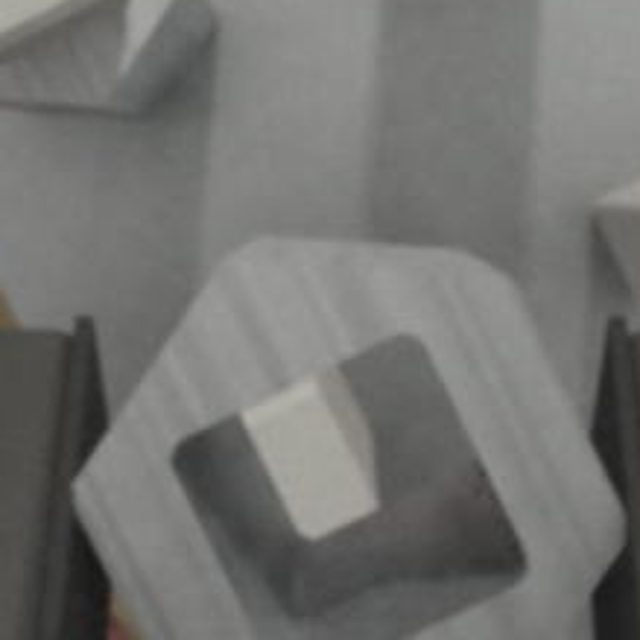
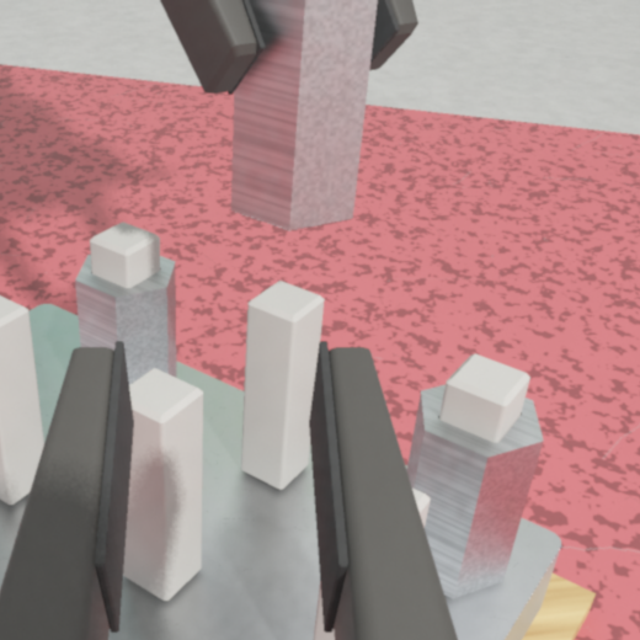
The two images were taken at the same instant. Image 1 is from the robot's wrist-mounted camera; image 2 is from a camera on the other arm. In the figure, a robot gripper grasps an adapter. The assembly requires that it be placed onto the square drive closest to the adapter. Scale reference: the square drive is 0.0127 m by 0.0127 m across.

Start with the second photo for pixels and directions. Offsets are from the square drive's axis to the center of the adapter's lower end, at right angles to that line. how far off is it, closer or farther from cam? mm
closer, 10.7 mm
